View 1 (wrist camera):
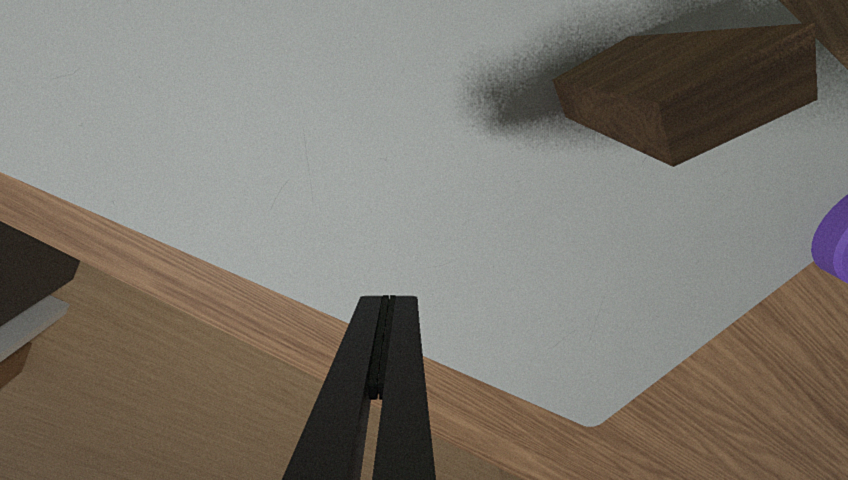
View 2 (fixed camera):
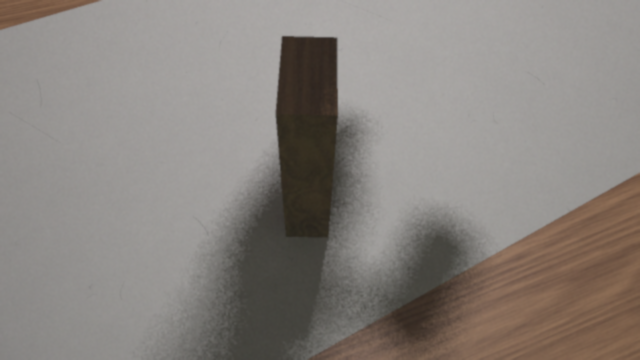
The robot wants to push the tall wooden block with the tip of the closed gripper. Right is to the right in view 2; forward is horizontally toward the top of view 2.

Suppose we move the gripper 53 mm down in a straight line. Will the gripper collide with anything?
No.
